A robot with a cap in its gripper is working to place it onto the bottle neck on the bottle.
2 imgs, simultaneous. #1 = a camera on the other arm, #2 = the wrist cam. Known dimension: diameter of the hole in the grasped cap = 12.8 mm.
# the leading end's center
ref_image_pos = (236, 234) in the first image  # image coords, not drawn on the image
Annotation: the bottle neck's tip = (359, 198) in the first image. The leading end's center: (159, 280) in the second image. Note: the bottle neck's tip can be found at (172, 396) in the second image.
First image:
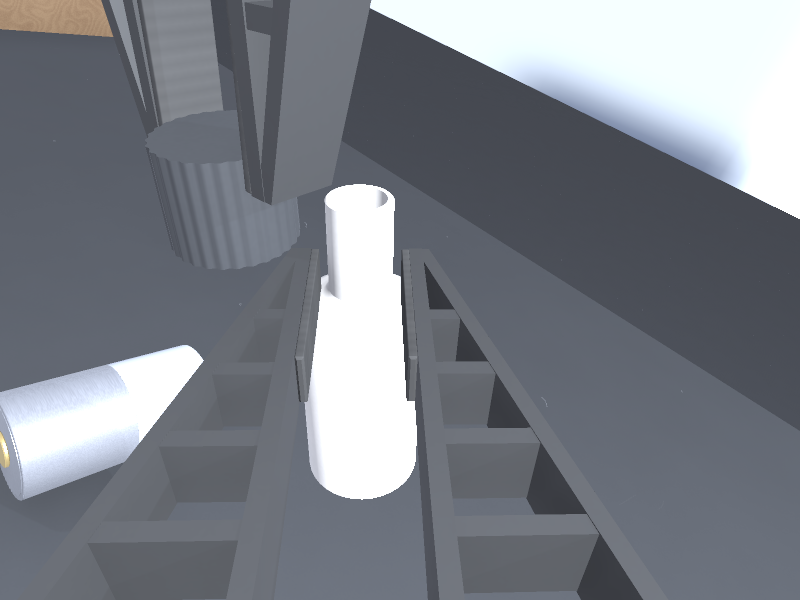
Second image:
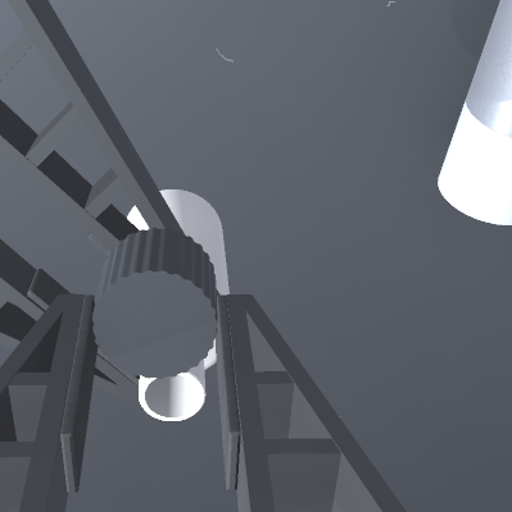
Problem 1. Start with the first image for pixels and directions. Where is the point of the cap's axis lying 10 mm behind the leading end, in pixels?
(225, 168)

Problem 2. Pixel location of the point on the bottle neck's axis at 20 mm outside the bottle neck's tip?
(358, 77)

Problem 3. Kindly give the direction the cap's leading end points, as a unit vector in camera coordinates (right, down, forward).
[-0.01, 0.80, 0.60]

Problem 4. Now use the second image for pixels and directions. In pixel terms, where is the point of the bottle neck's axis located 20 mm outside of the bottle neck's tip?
(171, 475)

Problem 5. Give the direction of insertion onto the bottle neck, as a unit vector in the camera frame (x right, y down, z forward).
[-0.05, -0.56, 0.83]

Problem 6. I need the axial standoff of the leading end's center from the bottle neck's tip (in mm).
3 mm

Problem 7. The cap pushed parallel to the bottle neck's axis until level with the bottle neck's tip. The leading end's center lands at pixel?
(159, 270)

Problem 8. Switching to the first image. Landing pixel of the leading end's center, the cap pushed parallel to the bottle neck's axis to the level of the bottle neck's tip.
(239, 254)

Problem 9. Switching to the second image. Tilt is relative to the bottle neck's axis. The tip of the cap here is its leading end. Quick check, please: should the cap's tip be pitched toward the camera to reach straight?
Yes

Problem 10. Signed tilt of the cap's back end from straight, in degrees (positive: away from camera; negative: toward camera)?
-3°

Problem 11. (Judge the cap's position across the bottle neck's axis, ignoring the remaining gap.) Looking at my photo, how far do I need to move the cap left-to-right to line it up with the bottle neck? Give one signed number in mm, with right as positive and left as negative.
+3 mm

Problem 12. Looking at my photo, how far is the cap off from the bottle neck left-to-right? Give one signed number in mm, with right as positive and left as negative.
-3 mm

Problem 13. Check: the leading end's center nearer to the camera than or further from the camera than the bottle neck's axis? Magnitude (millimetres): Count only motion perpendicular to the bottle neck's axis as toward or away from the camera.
nearer, 26 mm

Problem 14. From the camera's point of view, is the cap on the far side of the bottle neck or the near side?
The near side
